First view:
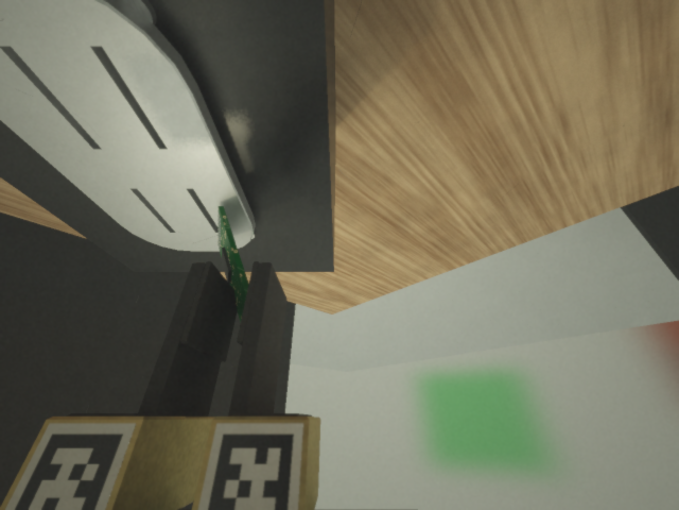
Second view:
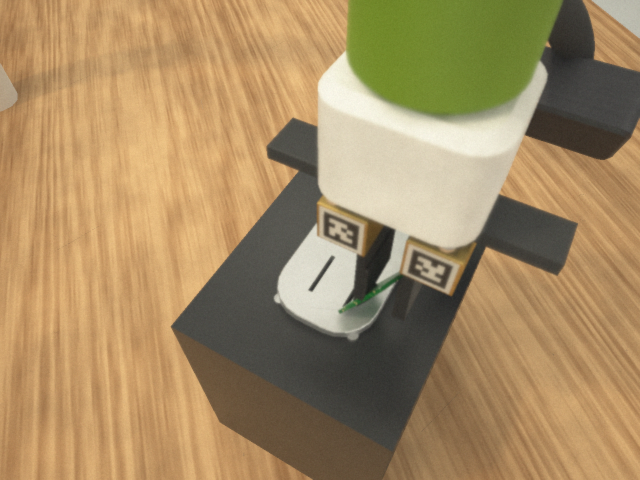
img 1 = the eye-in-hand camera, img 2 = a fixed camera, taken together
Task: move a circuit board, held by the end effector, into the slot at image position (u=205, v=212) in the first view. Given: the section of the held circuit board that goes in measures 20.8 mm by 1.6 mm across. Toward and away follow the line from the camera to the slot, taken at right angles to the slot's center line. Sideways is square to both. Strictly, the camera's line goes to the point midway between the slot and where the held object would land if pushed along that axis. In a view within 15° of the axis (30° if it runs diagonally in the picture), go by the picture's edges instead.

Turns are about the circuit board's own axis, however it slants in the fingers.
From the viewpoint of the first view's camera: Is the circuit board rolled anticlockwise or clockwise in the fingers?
Clockwise
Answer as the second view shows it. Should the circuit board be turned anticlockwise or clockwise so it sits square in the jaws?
Anticlockwise
